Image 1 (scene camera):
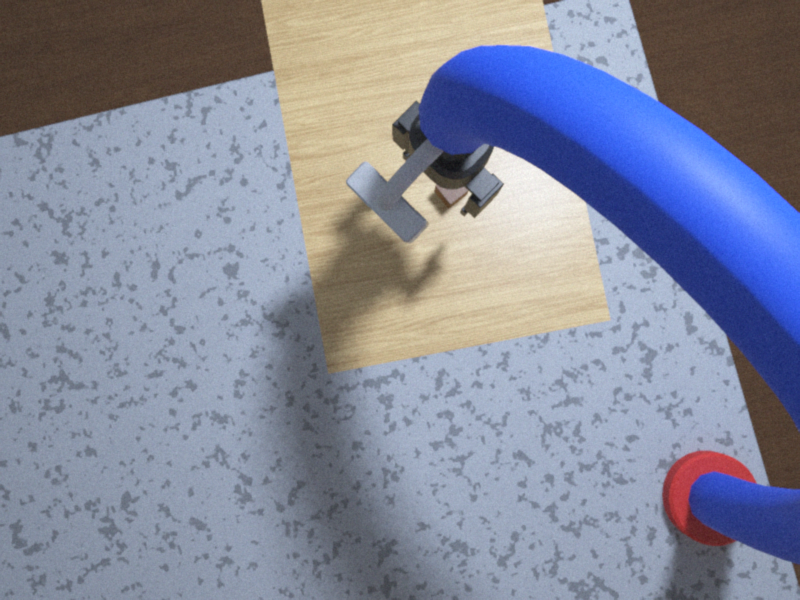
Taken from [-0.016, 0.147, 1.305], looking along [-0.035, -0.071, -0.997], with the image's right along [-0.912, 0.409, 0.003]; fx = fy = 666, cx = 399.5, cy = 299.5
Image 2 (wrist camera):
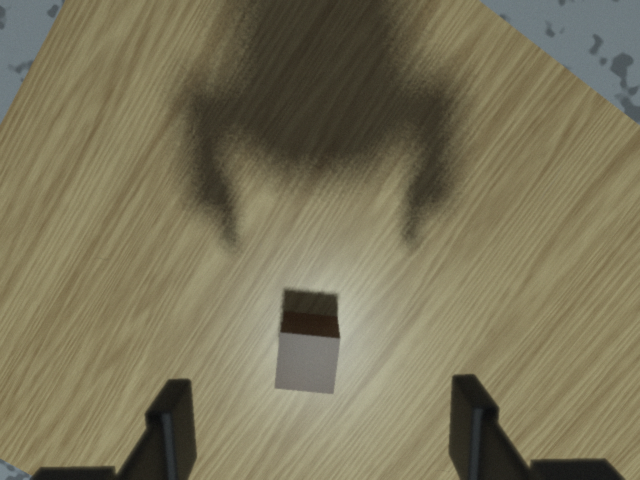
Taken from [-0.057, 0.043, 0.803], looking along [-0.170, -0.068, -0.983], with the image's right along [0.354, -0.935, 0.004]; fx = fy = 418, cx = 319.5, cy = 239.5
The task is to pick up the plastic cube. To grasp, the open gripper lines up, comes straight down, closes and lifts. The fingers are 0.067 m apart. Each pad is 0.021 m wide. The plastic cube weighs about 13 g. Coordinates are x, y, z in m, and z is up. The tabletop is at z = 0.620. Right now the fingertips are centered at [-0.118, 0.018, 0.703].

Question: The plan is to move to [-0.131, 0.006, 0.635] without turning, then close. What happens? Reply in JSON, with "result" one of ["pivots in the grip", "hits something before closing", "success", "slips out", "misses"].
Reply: {"result": "success"}

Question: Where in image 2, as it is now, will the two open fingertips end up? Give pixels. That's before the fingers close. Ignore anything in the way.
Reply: [259, 357] and [414, 354]

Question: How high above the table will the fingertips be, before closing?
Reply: 0.015 m

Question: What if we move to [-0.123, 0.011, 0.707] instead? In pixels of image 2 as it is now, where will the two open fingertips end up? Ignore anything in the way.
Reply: [210, 454] and [471, 450]

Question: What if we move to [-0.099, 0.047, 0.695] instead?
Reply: [123, 305] and [372, 301]

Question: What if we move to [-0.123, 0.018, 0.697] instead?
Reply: [197, 417] and [435, 413]

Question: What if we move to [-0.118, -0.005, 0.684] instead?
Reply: [283, 404] and [497, 401]

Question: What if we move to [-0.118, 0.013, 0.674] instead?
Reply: [236, 371] and [438, 368]
